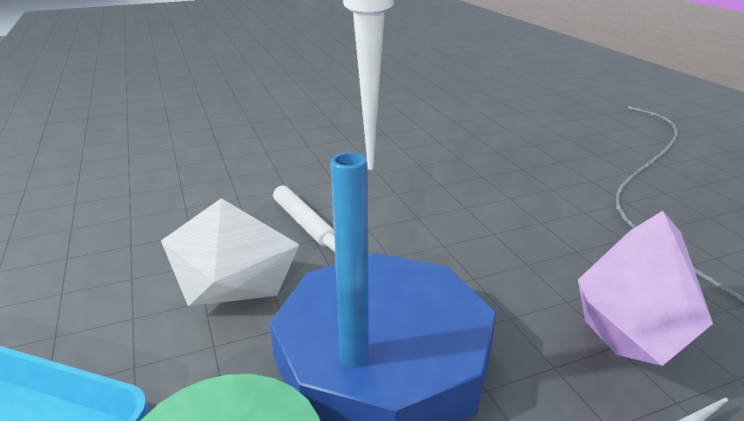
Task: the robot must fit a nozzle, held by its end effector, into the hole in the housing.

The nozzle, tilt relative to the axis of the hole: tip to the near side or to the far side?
far side
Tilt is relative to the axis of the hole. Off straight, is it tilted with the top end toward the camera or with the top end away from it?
Top toward
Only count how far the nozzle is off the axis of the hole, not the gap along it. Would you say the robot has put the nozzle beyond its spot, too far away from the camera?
No
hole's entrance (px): [348, 159]
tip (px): [370, 168]
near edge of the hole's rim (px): [348, 165]
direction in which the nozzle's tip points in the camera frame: [0.01, 0.77, 0.64]
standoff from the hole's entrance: 3.7 mm
